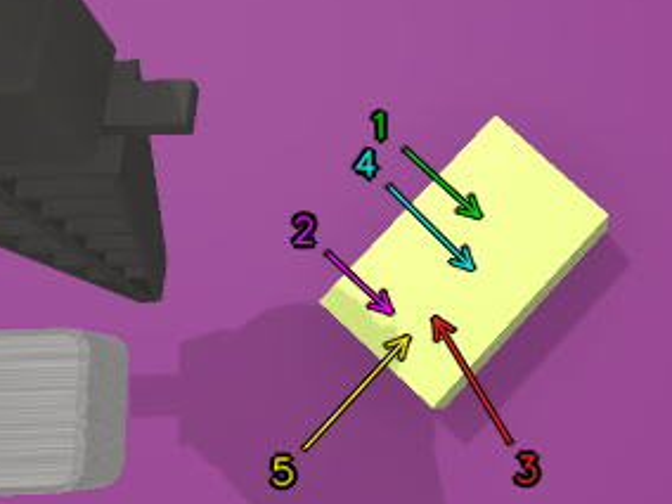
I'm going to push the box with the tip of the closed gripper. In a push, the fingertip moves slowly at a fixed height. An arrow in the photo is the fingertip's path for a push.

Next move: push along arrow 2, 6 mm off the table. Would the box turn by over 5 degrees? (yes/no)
yes
